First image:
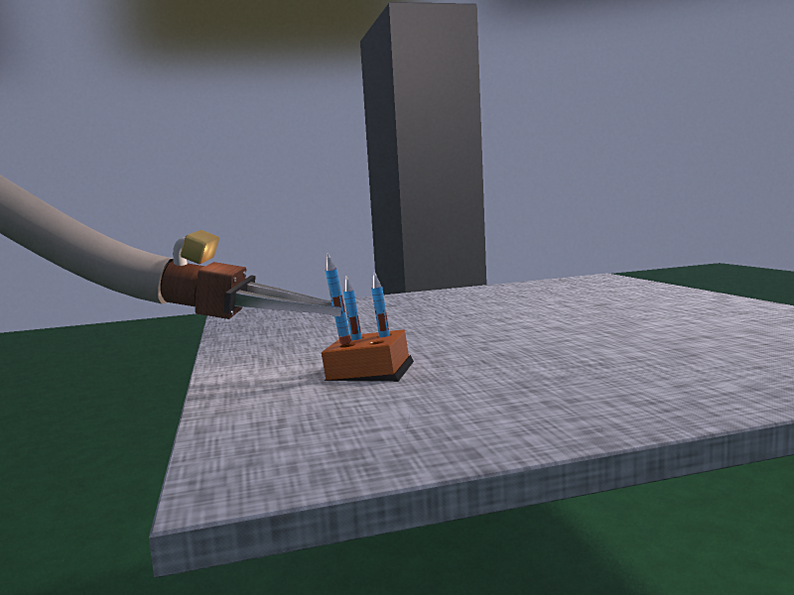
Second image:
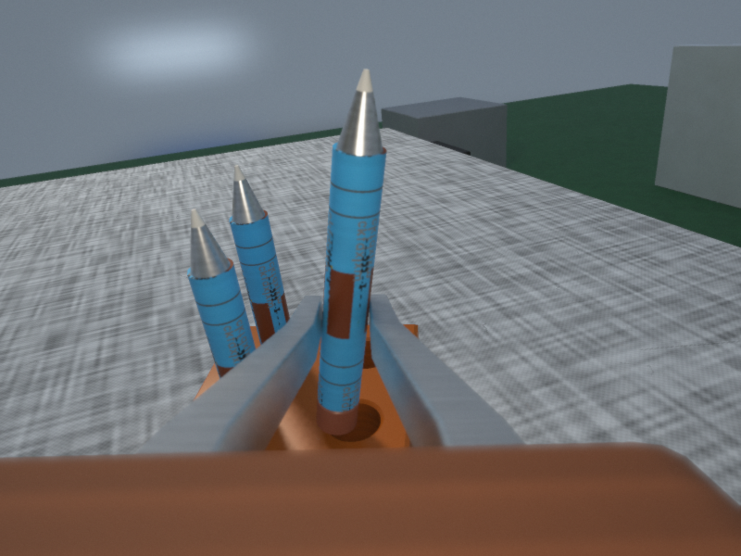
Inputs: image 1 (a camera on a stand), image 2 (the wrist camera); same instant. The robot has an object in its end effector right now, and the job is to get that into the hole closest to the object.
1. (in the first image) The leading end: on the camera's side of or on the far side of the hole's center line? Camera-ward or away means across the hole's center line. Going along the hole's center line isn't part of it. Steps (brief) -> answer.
The first image: leading end at [345, 342], hole at [347, 345]
The second image: leading end at [336, 422], hole at [354, 419]
Let g be the gap along the axis, d the offset away from the first image's camera, and s the offset to the right in the first image
s ≈ -1.7 mm
In the first image it looks 3.4 mm out along the axis: 0.98 g + 0.2 d = 3.4
In the second image it looks -5.7 mm across the axis (right is positive): -1.0 d - 0.09 s = -5.7
Solving: g = 2.3 mm, d = 5.9 mm
Final answer: Far side
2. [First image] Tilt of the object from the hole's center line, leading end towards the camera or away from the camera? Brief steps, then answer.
If it were straight, the object would be seen about 79° from end-on
It's seen about 68° from end-on
Its back end leans 79 - 68 = 11° towards the camera, so its leading end points away from the camera
Final answer: Away
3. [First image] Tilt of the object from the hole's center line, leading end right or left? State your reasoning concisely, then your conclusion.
Leading end at [345, 342]
50 mm back along its center line: [337, 300]
If it were straight, that would be at [338, 298]
The difference has a component of 1.4 px left
At about 0.92 px/mm, that's 1.4 / 0.92 = 1.5 mm
Its back end leans asin(1.5 / 50) = 2° that way, so its leading end points right
Final answer: Right
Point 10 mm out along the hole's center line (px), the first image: [346, 336]
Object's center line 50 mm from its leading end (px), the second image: [348, 282]
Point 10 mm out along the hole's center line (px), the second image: [350, 395]
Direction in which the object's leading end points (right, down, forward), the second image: [-0.09, 0.87, 0.49]
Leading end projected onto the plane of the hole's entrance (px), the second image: [337, 427]
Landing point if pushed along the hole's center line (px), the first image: [346, 344]
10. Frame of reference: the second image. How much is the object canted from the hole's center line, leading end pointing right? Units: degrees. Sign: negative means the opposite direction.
-11
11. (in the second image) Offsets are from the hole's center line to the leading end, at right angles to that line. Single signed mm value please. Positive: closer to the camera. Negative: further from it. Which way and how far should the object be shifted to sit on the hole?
-2.0
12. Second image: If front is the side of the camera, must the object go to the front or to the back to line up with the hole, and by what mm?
To the back, 2.0 mm.
